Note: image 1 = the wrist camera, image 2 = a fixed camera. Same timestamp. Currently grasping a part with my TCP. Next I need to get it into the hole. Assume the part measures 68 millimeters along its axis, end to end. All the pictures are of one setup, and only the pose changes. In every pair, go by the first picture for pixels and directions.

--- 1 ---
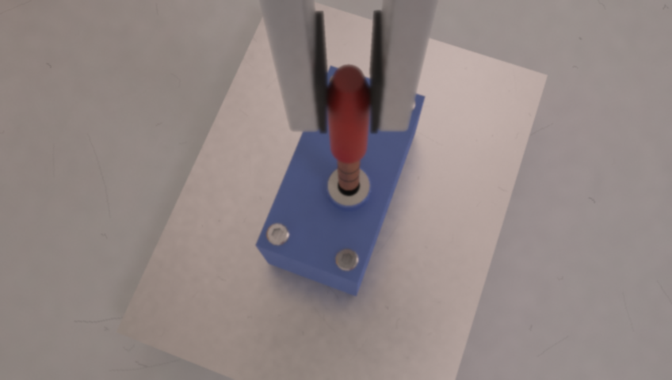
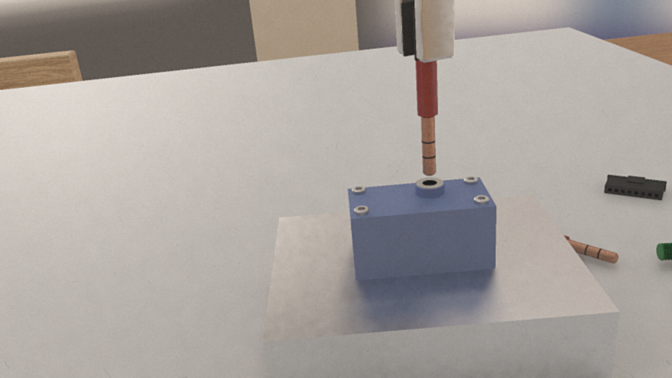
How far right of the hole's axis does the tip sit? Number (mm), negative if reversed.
0.0

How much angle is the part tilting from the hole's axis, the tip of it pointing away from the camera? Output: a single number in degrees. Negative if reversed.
0.0

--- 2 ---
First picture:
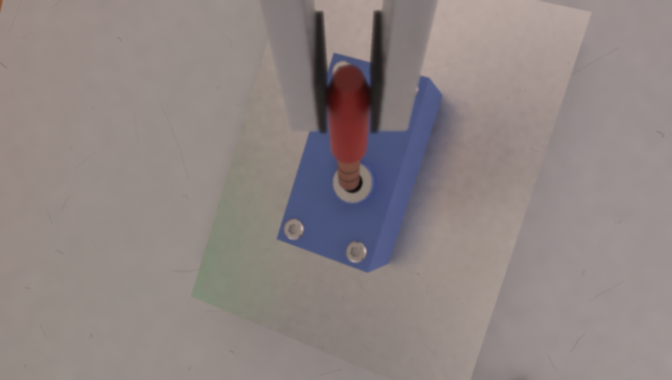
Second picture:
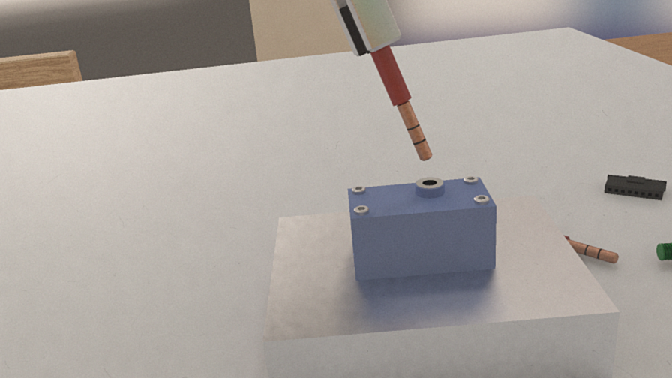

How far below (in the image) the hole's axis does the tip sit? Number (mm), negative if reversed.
-0.3

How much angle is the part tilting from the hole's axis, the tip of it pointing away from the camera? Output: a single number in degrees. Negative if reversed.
13.7

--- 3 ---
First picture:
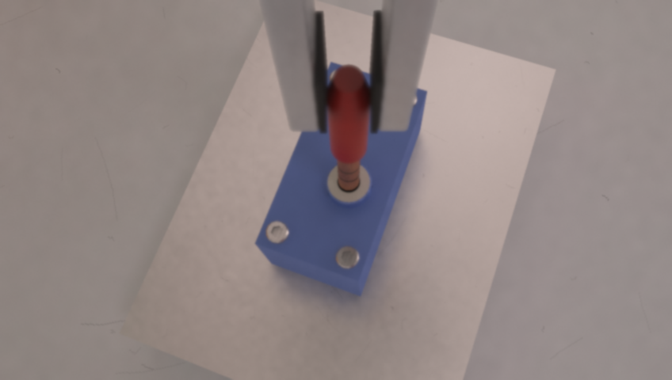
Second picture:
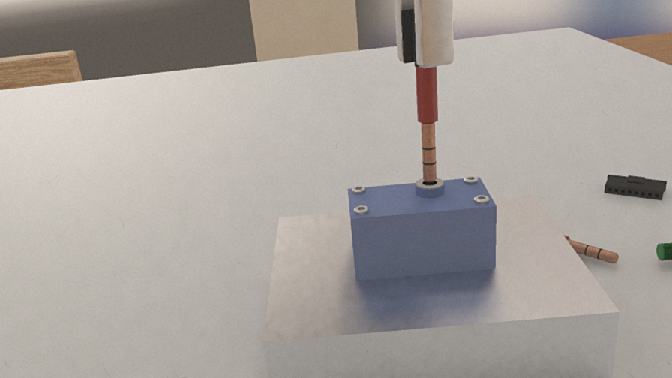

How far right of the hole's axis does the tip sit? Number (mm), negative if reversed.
0.0

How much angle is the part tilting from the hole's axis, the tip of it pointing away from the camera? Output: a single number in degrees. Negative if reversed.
1.1
